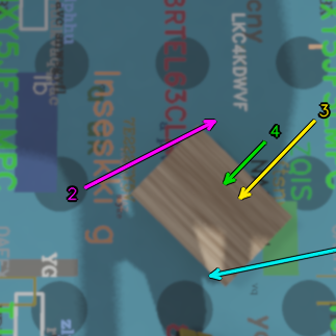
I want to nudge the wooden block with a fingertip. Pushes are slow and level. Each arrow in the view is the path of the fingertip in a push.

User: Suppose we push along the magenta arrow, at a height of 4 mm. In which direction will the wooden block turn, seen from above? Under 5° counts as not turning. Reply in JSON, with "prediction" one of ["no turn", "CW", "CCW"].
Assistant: {"prediction": "CW"}
